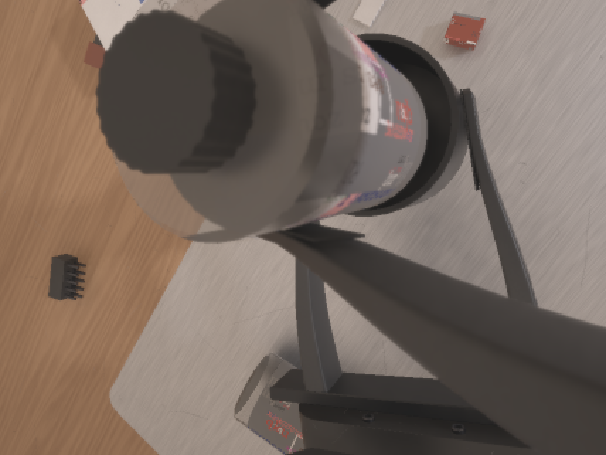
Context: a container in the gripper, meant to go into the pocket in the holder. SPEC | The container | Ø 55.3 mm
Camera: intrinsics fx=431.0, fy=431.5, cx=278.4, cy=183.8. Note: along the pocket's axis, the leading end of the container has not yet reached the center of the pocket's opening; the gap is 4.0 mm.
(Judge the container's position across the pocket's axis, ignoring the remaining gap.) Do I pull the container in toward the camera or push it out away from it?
Pull it in toward the camera, 1.3 mm.
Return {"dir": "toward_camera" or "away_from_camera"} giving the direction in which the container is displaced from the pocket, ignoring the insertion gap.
{"dir": "away_from_camera"}
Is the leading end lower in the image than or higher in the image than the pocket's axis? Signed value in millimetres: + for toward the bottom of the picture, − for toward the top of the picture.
4.2
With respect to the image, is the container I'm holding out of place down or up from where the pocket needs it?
down
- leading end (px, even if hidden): [351, 135]
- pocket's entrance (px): [360, 126]
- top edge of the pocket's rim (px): [385, 40]
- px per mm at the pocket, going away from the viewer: 2.5
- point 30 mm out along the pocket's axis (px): [331, 117]
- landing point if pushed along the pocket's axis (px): [354, 135]
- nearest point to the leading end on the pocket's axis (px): [357, 124]
